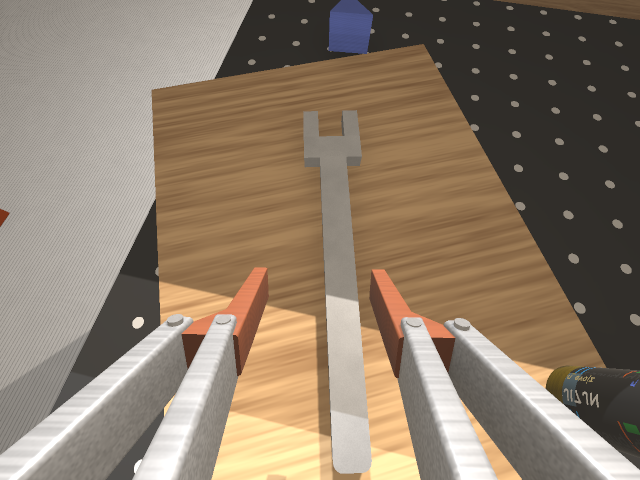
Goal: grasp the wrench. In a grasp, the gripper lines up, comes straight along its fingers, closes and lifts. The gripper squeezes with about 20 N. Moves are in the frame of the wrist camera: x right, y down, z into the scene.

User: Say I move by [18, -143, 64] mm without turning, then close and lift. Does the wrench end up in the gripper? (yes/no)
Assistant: no

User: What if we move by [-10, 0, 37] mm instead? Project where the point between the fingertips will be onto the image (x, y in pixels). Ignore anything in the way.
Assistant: [302, 274]

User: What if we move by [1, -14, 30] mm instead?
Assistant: [321, 251]

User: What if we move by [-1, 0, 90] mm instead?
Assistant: [318, 266]

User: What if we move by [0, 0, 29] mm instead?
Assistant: [319, 275]
